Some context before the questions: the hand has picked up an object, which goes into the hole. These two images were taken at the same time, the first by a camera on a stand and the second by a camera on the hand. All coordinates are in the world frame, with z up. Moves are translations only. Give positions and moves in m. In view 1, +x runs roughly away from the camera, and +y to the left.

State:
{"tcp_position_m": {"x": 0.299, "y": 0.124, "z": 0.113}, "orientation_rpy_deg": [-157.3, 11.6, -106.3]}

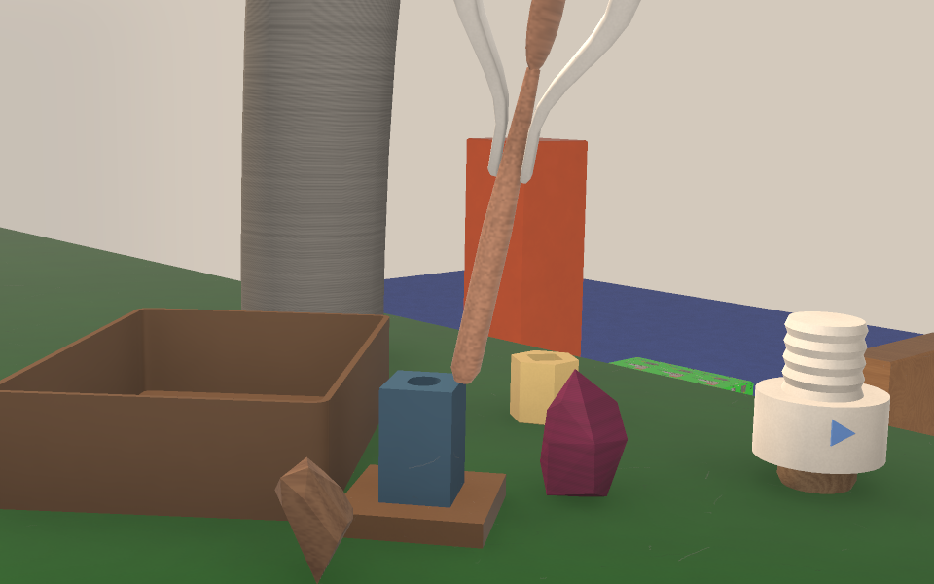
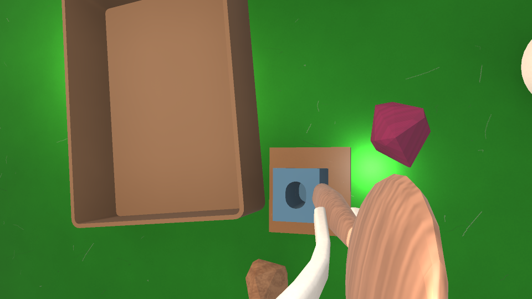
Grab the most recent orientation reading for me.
[-157.3, 11.6, -106.3]
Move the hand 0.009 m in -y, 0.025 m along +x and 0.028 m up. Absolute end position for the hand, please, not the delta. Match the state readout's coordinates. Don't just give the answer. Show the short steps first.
Now at {"x": 0.299, "y": 0.124, "z": 0.113}
Move by {"x": 0.025, "y": -0.009, "z": 0.028}
x: 0.299 + 0.025 = 0.324
y: 0.124 - 0.009 = 0.115
z: 0.113 + 0.028 = 0.141
Final answer: {"x": 0.324, "y": 0.115, "z": 0.141}
